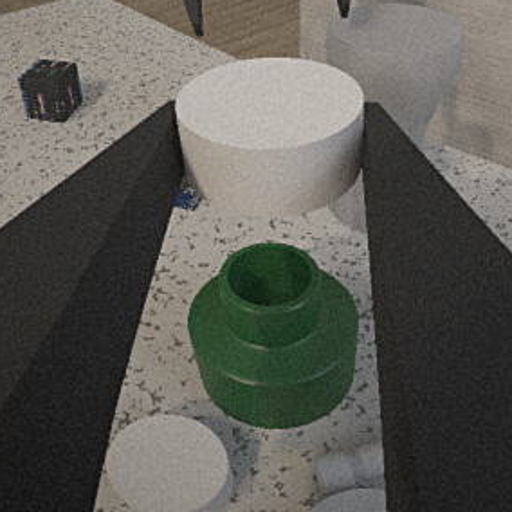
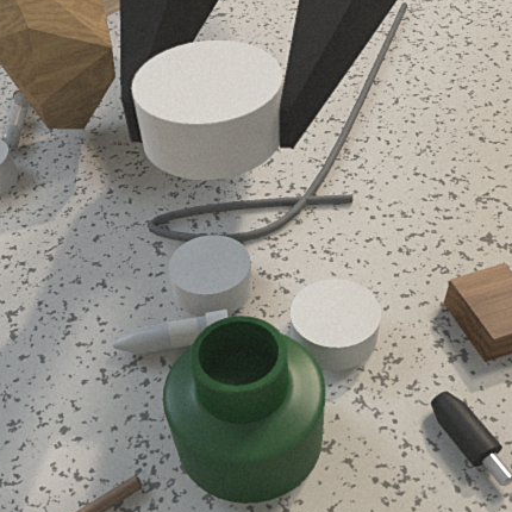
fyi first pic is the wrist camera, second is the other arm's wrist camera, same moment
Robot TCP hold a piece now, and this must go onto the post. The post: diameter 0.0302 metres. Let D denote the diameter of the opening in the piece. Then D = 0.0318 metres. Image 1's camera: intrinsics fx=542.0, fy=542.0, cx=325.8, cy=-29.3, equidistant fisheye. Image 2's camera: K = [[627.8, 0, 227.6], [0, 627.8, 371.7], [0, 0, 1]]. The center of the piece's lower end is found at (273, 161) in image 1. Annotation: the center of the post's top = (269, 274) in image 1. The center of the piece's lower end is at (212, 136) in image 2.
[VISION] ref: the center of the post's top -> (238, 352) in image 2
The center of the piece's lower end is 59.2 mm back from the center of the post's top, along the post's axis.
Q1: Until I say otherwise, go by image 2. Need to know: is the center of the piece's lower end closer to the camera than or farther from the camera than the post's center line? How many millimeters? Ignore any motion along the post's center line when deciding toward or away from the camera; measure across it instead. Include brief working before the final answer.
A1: Image 2: bottom at (212, 136), post at (238, 352)
Image 1: bottom at (273, 161), post at (269, 274)
Let g be the gap along the axis, d the offset away from image 2's camera, and s the offset to the right in image 2
s ≈ 0.6 mm
In image 2 it looks 54.6 mm out along the axis: 0.61 g + 0.79 d = 54.6
In image 1 it looks 22.7 mm out along the axis: 0.67 g - 0.73 d - 0.09 s = 22.7
Solving: g = 59.3 mm, d = 23.3 mm
=> farther, 23.3 mm
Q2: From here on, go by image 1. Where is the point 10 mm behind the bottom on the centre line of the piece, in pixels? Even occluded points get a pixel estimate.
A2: (270, 119)
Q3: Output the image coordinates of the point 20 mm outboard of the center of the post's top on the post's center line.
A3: (265, 227)
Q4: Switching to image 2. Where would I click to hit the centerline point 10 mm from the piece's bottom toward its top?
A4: (208, 99)
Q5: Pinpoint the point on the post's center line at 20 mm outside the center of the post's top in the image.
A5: (232, 309)
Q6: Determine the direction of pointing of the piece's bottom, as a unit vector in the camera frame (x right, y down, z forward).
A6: [0.07, 0.58, 0.81]
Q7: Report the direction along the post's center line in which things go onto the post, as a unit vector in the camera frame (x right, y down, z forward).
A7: [0.09, 0.58, 0.81]
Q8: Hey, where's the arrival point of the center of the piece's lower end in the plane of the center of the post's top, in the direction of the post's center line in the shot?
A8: (232, 295)
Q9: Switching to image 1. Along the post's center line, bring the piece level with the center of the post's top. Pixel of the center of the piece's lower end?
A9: (283, 335)
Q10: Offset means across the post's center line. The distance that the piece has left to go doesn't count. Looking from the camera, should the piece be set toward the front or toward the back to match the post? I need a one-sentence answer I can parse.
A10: It should be set toward the back.
